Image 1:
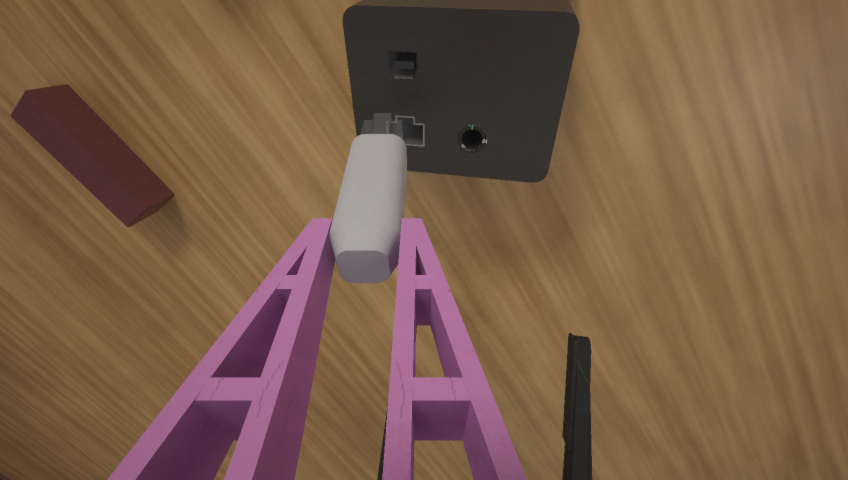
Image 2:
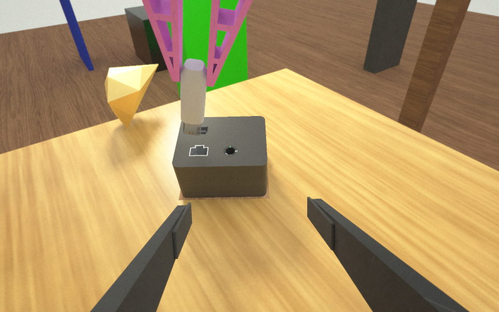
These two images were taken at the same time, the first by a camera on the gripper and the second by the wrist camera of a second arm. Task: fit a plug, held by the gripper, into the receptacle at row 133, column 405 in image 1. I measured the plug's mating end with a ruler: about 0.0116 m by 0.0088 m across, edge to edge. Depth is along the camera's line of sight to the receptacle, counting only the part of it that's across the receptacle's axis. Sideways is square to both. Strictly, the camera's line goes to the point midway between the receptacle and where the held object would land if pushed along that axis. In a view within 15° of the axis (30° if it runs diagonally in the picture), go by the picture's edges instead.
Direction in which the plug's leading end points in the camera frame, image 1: [0.00, -0.70, 0.72]
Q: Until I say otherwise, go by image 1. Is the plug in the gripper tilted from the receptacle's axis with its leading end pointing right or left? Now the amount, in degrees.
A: 12° left
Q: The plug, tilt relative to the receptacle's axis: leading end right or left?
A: Left
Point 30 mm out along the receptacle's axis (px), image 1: (381, 178)
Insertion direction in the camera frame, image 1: [0.19, -0.63, 0.75]
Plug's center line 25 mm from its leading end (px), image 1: (376, 176)
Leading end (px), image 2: (192, 131)
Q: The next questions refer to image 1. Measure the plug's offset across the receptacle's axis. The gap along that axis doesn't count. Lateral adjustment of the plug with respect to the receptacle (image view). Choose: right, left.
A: Right
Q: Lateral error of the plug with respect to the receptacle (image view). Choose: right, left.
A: Left
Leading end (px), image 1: (383, 129)
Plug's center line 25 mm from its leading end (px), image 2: (193, 105)
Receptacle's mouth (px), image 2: (198, 151)
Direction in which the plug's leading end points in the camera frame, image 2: [-0.17, 0.60, 0.78]
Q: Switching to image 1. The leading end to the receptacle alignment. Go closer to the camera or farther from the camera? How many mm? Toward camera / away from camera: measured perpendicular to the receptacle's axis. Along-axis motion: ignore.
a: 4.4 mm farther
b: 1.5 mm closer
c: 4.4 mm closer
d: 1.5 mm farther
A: a
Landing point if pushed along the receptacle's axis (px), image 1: (394, 112)
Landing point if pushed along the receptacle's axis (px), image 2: (195, 144)
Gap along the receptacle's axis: 13.2 mm
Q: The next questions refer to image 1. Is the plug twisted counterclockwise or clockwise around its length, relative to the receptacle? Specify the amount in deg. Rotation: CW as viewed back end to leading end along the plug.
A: 1° clockwise
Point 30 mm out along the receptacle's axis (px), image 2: (192, 120)
